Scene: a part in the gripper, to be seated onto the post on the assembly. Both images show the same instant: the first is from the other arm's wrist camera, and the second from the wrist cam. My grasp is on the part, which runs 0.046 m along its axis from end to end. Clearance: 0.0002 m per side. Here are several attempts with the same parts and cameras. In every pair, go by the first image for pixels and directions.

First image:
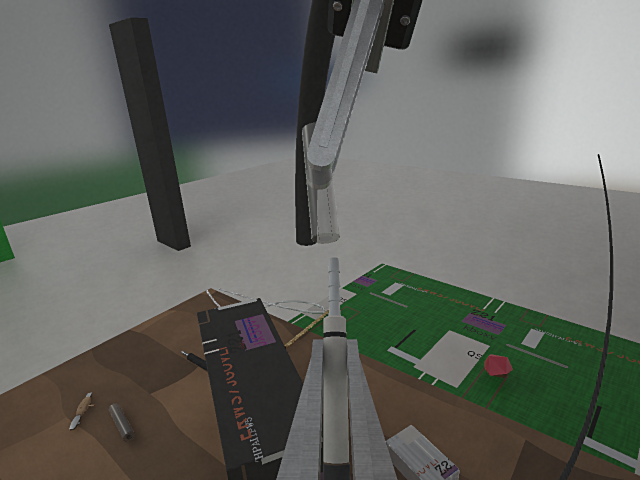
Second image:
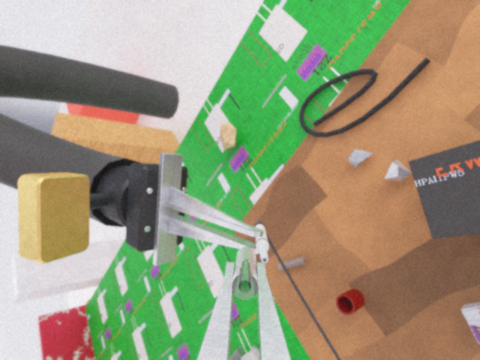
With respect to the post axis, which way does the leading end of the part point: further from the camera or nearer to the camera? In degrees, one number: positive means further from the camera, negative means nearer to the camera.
1
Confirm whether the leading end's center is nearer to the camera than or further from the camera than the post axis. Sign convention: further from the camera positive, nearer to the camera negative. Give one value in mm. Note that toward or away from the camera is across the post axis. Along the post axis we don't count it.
-10.3
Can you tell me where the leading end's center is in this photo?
[325, 238]
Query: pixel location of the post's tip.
[334, 258]

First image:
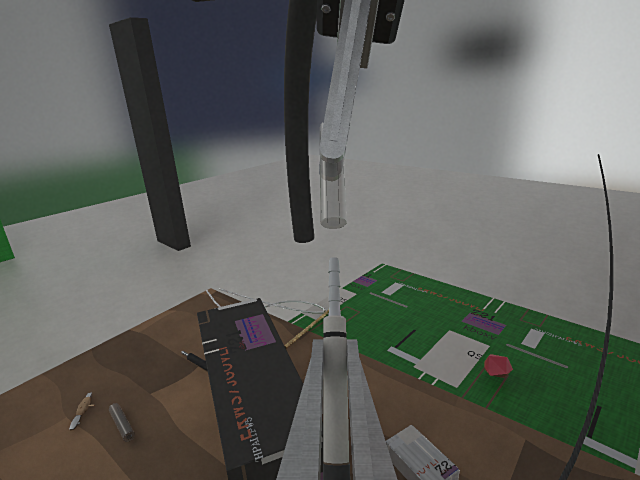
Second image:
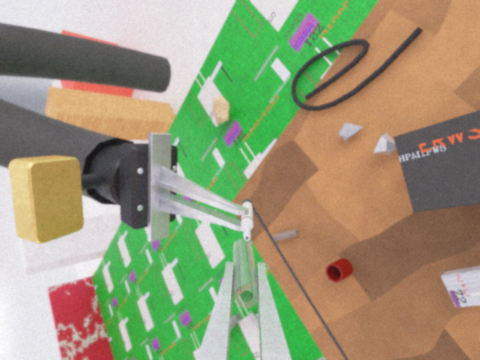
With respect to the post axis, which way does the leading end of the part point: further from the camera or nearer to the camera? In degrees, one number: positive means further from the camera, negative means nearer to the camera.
-3
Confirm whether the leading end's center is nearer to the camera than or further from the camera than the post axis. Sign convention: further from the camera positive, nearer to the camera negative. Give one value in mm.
-2.4
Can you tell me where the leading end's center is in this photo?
[333, 223]
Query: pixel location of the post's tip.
[334, 258]

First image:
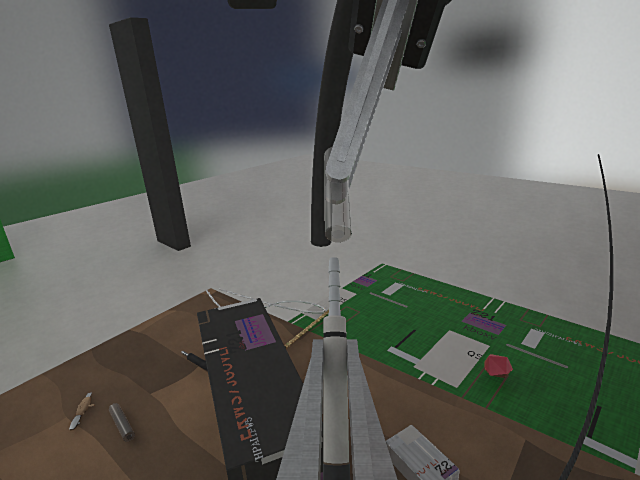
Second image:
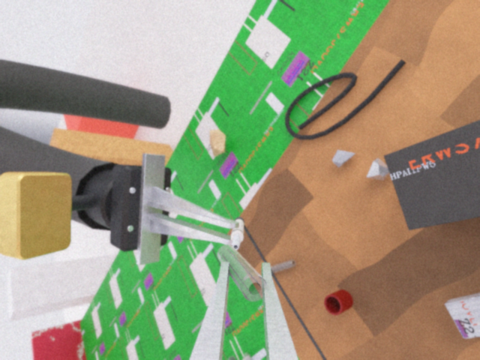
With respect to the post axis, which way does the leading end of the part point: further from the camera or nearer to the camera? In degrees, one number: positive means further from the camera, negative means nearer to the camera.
-18
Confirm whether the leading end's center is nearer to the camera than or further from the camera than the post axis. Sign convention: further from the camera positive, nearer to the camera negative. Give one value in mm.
-4.4
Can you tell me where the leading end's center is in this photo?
[338, 234]
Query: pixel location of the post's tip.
[334, 258]

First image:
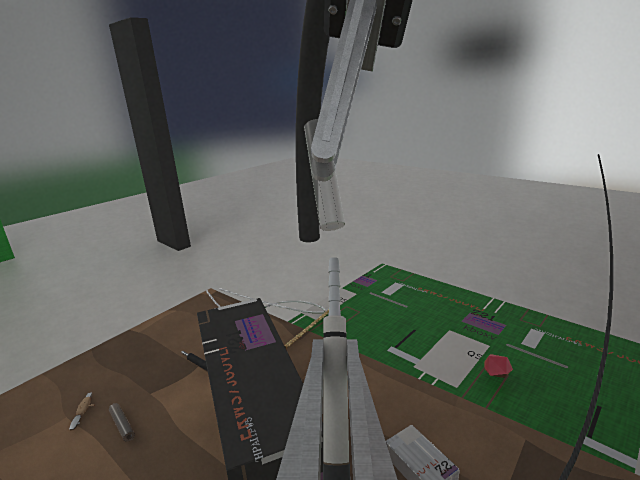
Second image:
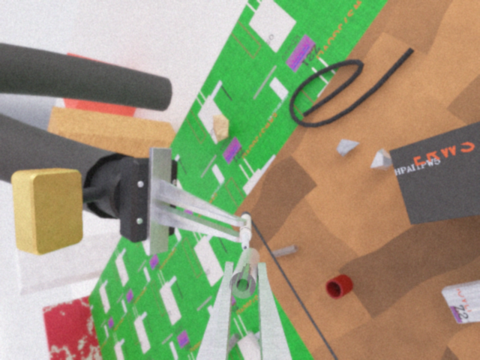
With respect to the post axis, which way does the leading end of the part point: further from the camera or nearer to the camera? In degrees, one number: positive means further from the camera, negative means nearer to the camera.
5
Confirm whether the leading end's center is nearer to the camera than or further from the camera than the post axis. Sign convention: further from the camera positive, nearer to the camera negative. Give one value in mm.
2.7
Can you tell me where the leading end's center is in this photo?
[332, 226]
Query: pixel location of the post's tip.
[334, 258]
